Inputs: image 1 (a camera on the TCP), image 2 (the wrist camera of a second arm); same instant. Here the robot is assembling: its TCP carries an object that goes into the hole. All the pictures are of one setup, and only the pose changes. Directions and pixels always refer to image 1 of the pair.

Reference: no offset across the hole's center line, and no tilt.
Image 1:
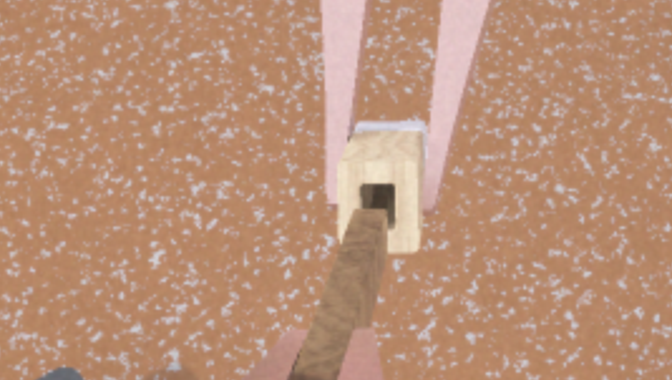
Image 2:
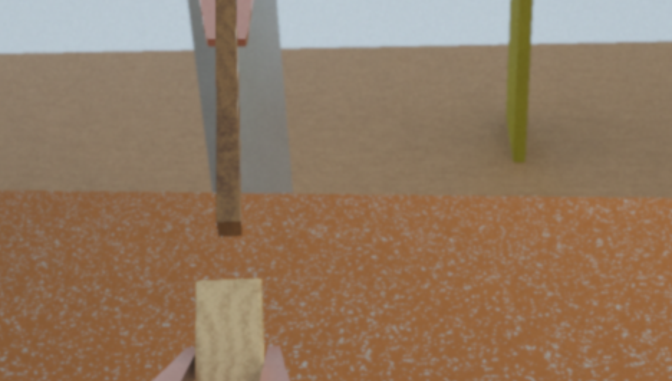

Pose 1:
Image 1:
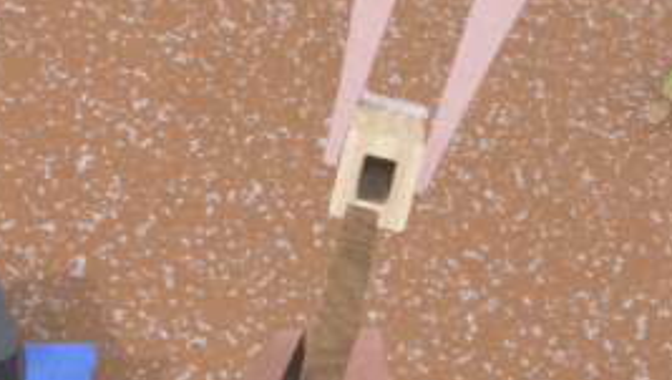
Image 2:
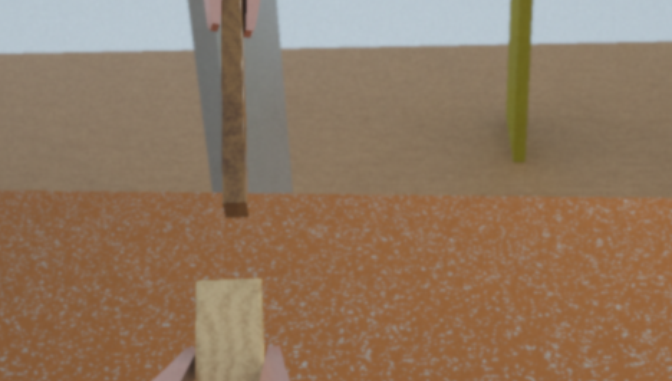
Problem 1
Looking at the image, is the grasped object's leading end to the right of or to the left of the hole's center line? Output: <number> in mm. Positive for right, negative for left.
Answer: -2
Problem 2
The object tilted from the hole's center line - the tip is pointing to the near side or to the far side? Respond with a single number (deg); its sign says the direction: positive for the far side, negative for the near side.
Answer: 0
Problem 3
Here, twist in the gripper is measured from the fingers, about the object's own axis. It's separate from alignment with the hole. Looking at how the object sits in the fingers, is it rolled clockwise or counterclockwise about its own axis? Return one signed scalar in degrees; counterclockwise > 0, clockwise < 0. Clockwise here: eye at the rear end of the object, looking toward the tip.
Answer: -18
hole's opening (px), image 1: [376, 180]
